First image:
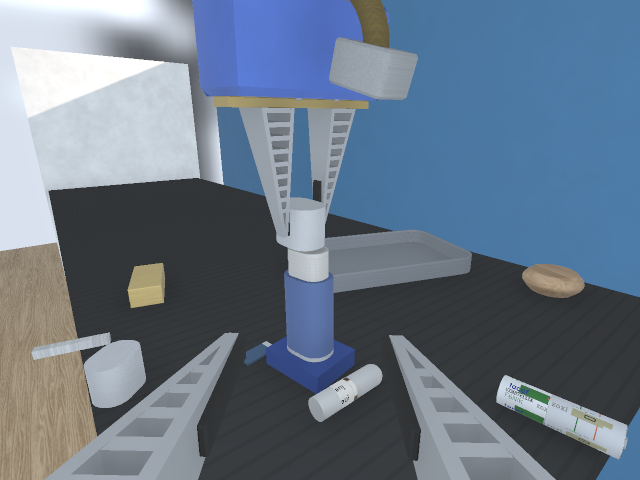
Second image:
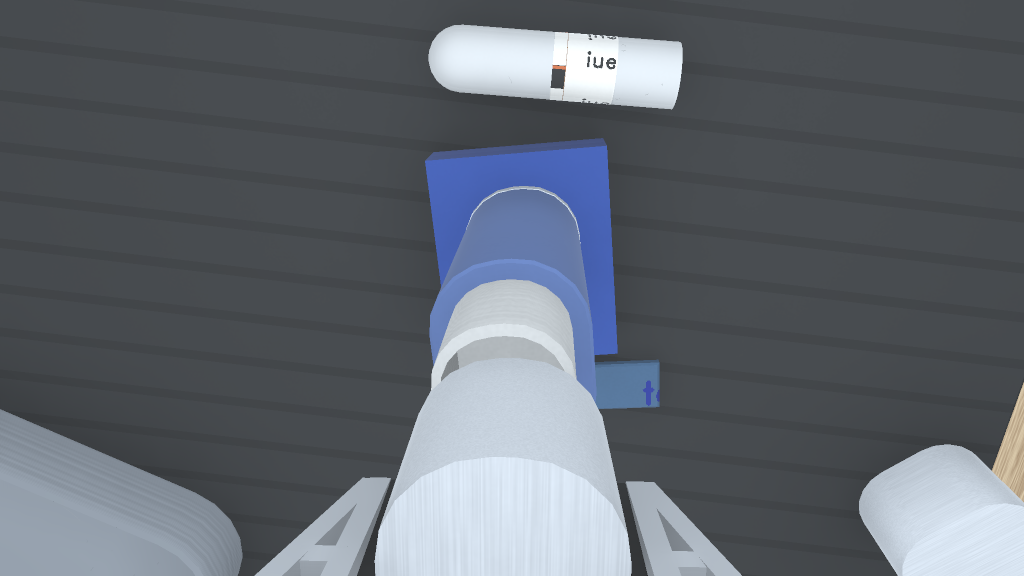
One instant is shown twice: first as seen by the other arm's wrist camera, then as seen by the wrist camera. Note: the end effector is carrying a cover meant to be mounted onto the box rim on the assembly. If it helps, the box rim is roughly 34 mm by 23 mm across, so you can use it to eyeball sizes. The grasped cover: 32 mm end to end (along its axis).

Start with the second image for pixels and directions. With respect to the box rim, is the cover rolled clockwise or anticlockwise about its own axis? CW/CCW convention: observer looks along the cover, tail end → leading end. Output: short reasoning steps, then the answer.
Across its leading end, its midline runs from [416, 476] to [603, 479]
Matched to the box rim, that would run from [417, 484] to [603, 471]
So it's rolled about 6° clockwise
Answer: clockwise
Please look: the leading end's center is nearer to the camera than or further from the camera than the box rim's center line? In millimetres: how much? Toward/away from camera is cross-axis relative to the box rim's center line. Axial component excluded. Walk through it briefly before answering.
The second image: leading end at [509, 477], box rim at [507, 423]
The first image: leading end at [300, 242], box rim at [307, 248]
Let g be the gap along the axis, d the offset away from the second image's camera, and s the offset to the right in the second image
s ≈ 1.3 mm
In the second image it looks 8.5 mm out along the axis: 0.49 g + 0.87 d - 0.01 s = 8.5
In the first image it looks 4.7 mm out along the axis: 0.95 g + 0.25 d - 0.19 s = 4.7
Solving: g = 3.1 mm, d = 8.0 mm
Answer: further, 8.0 mm
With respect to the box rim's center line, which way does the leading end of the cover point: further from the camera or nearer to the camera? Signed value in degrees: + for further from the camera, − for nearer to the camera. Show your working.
If it were straight, the cover would be seen about 33° from end-on
It's seen about 29° from end-on
Its tail end leans 33 - 29 = 4° nearer to the camera, so its leading end points further from the camera
Answer: 4
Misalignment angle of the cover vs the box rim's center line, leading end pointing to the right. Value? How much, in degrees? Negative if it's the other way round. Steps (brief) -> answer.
Leading end at [509, 477]
20 mm back along its center line: [505, 554]
If it were straight, that would be at [502, 561]
The difference has a component of 2.7 px to the right
At about 7.48 px/mm, that's 2.7 / 7.48 = 0.4 mm
Its tail end leans asin(0.4 / 20) = 1° that way, so its leading end points to the left
Answer: -1
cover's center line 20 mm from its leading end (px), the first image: [300, 218]
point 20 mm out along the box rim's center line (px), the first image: [307, 223]
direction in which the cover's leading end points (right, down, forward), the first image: [-0.02, 0.94, 0.35]
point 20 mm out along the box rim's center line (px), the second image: [499, 496]
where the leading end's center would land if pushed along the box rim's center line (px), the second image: [510, 467]
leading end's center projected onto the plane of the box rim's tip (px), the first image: [300, 246]
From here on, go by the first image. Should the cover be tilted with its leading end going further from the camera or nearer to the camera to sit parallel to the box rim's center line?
nearer
